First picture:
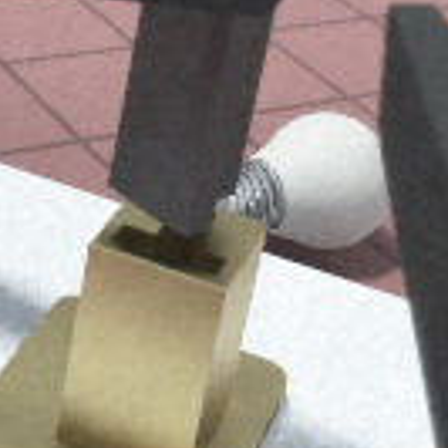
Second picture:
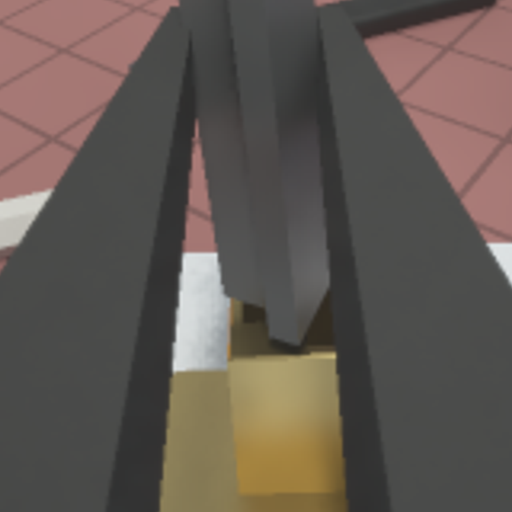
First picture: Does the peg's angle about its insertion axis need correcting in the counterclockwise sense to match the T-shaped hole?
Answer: Yes.
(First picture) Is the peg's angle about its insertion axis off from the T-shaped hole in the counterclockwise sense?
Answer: No.
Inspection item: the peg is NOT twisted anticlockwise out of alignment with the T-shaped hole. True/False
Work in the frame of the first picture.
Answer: True
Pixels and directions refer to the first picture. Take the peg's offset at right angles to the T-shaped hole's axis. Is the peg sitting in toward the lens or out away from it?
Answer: out
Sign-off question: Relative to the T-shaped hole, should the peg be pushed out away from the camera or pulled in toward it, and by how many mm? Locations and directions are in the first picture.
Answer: In toward the camera, 3 mm
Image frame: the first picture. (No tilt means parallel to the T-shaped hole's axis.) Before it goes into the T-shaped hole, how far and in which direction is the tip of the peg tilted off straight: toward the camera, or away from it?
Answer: 3° toward the camera
